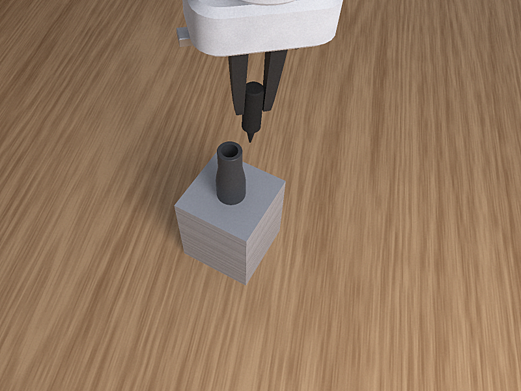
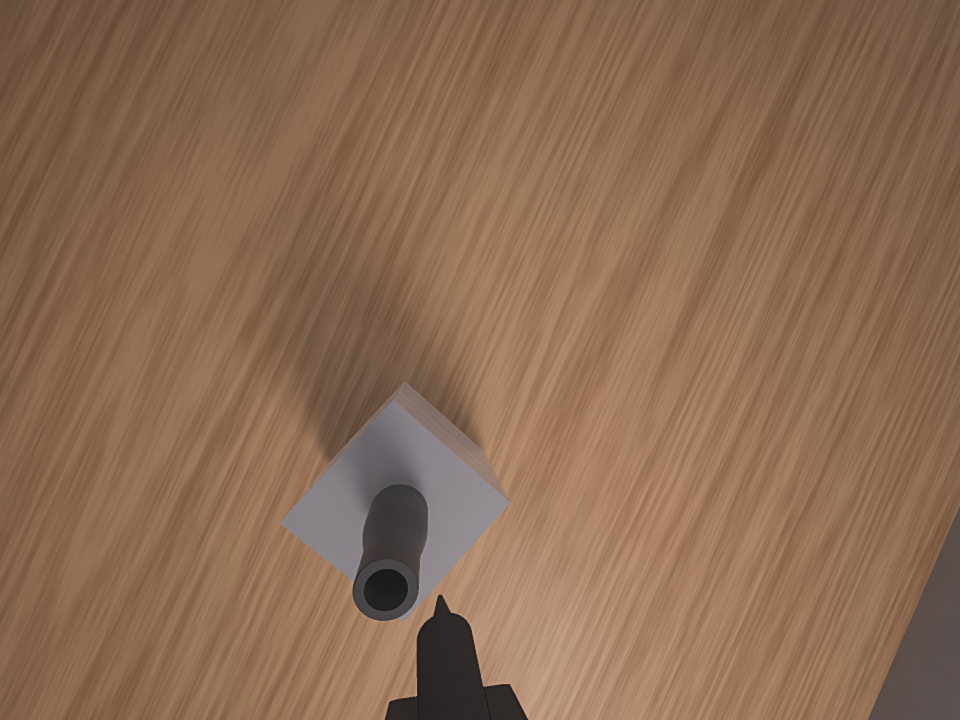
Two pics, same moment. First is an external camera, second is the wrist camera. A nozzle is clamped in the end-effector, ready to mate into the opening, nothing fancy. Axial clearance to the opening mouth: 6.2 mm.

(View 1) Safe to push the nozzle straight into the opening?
No. Swing the nozzle's tail end 2.0 degrees left, pivoting on its tip. Shift the nozzle 16 mm left and 4 mm to the near side. Then slide it straight in.
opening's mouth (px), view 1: [229, 150]
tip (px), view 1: [250, 141]
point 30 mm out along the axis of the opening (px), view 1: [228, 124]
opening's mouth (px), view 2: [385, 590]
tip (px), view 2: [440, 597]
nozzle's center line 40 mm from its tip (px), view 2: [452, 716]
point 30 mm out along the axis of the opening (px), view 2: [373, 665]
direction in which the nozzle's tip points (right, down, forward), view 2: [-0.16, -0.05, 0.99]
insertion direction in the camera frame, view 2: [-0.13, -0.05, 0.99]
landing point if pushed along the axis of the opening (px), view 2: [439, 585]
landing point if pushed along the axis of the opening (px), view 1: [249, 146]
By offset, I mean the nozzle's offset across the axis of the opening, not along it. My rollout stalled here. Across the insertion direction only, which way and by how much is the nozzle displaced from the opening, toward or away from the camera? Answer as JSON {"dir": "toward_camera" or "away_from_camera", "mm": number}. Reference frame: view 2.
{"dir": "toward_camera", "mm": 1}
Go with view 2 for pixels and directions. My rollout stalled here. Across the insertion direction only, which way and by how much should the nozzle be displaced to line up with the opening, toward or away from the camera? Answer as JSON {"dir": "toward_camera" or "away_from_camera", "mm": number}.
{"dir": "away_from_camera", "mm": 1}
